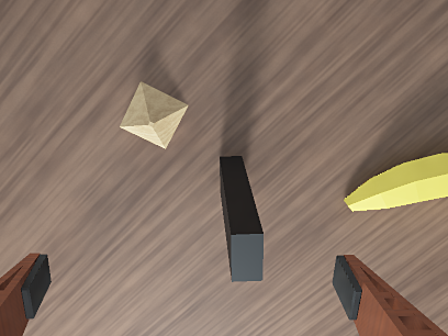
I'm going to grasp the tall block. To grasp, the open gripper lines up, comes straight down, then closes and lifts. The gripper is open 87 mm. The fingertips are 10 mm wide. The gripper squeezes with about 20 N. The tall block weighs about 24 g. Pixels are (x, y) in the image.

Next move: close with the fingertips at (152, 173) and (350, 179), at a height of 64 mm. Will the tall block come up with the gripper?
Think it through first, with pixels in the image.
Way in: clear.
Between the pads: nothing. They close 10 mm to the side of it.
Answer: No.
